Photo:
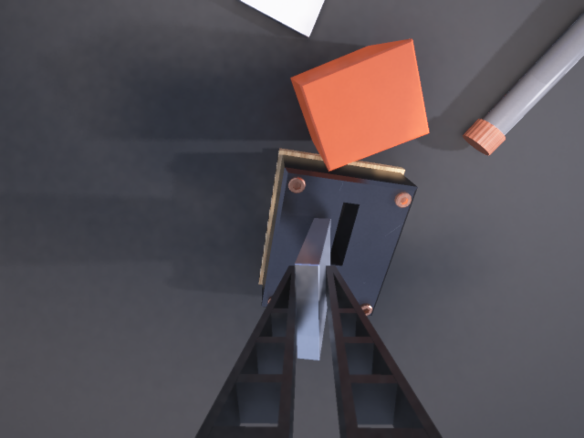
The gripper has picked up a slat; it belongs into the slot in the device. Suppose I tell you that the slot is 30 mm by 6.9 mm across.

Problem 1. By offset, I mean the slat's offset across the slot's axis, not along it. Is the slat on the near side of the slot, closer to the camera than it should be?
No

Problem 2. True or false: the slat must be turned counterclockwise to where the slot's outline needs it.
False

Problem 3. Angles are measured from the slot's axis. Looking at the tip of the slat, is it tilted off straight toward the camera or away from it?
Away

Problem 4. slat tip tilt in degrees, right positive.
10

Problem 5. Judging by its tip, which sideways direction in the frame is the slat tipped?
Right

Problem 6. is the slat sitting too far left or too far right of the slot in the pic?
too far left
